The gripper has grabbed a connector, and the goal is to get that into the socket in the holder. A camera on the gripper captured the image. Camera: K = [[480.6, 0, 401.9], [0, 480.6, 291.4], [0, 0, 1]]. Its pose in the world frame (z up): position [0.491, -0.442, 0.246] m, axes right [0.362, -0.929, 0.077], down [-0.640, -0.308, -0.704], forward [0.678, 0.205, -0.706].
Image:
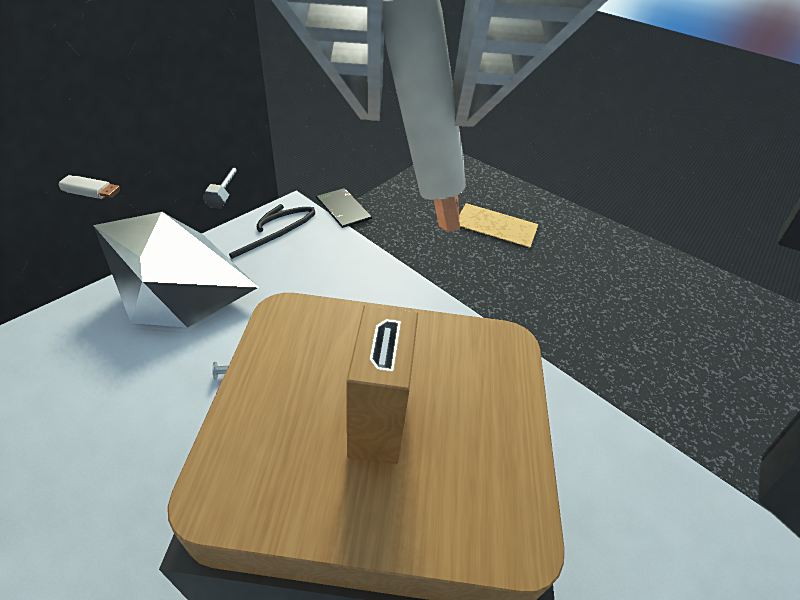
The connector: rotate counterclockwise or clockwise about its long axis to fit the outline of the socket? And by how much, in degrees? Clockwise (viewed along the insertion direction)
Clockwise, 4 deg
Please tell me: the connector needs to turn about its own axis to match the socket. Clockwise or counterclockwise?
Clockwise
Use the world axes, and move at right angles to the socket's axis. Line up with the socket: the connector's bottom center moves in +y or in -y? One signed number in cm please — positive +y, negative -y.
0.58
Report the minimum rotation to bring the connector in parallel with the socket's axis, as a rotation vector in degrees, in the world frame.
[15, 7, 0]
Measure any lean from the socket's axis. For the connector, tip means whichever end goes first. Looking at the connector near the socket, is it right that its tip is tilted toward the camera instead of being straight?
No
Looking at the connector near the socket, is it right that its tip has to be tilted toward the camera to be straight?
Yes
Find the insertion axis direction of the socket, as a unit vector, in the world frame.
[0.00, 0.00, -1.00]
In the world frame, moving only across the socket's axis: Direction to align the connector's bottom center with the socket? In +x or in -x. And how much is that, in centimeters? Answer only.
-x, 1.92 cm
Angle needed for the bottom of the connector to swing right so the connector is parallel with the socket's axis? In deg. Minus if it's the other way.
-17
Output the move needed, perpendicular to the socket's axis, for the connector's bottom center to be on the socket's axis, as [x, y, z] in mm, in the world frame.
[-19.2, 5.8, 0.0]
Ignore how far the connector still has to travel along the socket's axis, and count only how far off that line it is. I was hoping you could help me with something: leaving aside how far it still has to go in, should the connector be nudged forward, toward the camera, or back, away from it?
forward
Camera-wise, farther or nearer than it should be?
Farther
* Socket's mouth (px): [385, 343]
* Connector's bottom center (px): [449, 211]
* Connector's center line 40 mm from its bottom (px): [412, 17]
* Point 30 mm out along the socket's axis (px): [393, 246]
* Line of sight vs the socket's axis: 39 deg
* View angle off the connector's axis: 53 deg
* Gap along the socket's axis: 2.78 cm
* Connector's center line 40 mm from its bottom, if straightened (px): [484, 10]
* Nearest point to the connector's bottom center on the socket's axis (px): [392, 255]
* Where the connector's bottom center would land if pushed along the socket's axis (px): [433, 298]
